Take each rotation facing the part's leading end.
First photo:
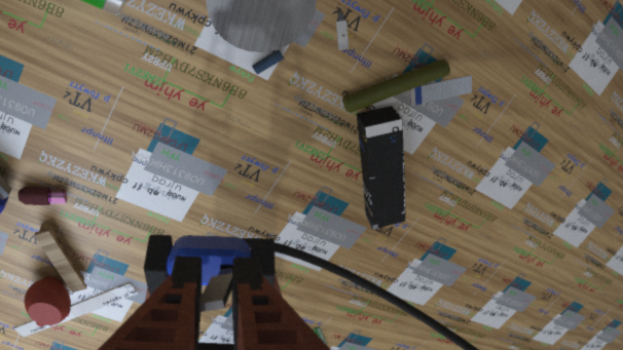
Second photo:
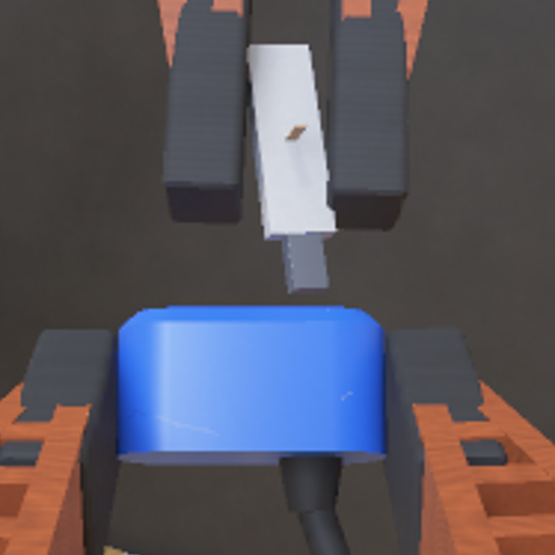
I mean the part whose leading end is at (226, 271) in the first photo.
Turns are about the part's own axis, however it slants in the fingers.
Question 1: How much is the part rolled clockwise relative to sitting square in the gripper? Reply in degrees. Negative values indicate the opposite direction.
15
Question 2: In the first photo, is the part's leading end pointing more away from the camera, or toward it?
away
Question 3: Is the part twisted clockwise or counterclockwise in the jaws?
clockwise
